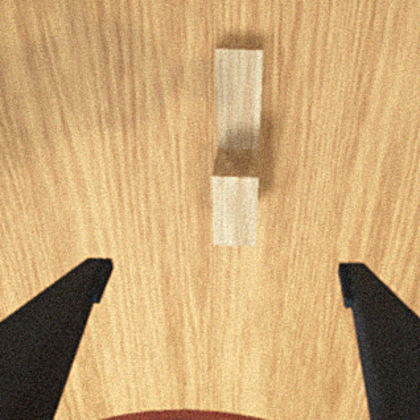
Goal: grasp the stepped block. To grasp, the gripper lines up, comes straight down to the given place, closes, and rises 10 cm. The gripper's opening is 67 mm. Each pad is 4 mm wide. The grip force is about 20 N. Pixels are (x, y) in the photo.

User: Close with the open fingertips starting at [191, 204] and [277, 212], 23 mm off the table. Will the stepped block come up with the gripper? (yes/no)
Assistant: yes
